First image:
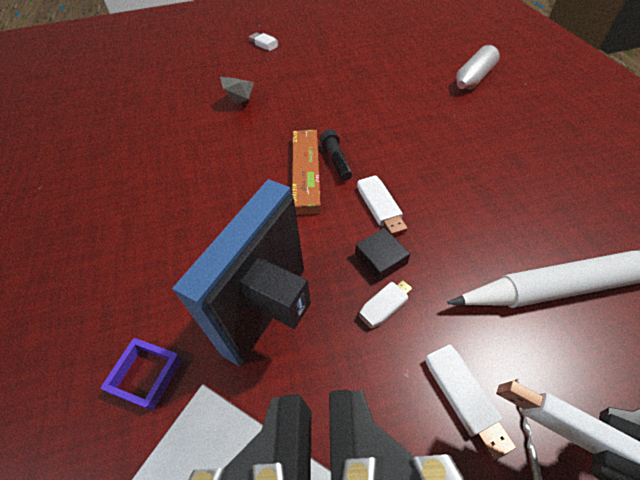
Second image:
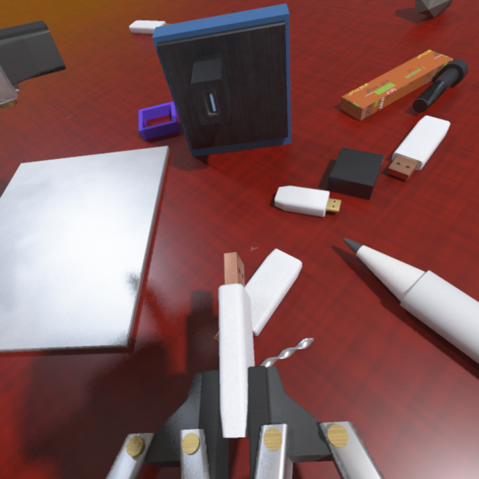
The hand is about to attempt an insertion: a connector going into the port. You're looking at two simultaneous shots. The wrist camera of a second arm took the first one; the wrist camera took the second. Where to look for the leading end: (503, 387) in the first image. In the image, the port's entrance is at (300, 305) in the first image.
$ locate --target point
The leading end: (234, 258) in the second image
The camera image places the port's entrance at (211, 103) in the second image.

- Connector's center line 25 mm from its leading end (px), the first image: (566, 421)
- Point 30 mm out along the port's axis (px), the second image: (209, 141)
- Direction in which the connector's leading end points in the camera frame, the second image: [-0.04, -0.89, 0.45]
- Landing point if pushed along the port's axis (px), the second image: (232, 113)
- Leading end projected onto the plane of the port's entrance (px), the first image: (312, 296)
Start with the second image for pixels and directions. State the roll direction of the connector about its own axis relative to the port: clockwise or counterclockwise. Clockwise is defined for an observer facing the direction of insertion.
Counterclockwise
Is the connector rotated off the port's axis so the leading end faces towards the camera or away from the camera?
Towards
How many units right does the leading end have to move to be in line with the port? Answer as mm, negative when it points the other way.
-10.8
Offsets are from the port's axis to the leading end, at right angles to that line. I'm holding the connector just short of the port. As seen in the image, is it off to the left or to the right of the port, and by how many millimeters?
To the right, 10.8 mm
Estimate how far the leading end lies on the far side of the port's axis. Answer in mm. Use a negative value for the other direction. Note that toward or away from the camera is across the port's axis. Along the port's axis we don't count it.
5.0
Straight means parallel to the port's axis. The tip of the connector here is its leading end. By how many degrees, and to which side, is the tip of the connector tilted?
2° to the left
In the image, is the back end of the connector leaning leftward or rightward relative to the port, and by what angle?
Rightward, 2°
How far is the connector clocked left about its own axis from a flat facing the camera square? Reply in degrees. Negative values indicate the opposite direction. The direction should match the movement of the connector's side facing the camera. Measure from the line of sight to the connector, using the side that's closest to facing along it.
13
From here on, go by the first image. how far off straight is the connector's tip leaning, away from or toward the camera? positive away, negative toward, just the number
-8°
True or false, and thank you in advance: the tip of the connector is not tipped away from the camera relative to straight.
True
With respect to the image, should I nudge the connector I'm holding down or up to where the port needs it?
down
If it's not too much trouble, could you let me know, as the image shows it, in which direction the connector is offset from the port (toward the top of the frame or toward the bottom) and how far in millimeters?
Toward the top of the frame, 6.1 mm
